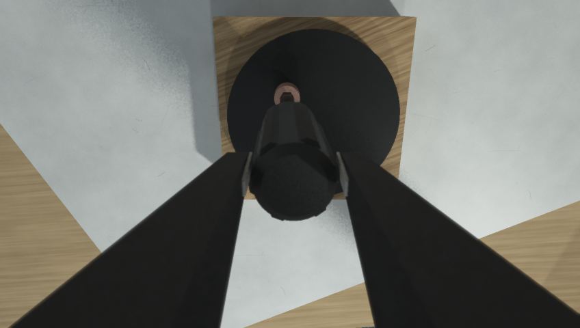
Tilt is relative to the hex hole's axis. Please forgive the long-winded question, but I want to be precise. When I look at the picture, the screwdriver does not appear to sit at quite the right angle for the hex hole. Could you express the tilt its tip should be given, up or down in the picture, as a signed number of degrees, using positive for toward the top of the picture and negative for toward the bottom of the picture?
+3°
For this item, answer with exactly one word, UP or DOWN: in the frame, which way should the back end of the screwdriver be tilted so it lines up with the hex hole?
DOWN
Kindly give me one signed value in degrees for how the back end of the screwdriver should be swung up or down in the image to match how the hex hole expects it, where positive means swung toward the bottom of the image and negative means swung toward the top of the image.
+3°
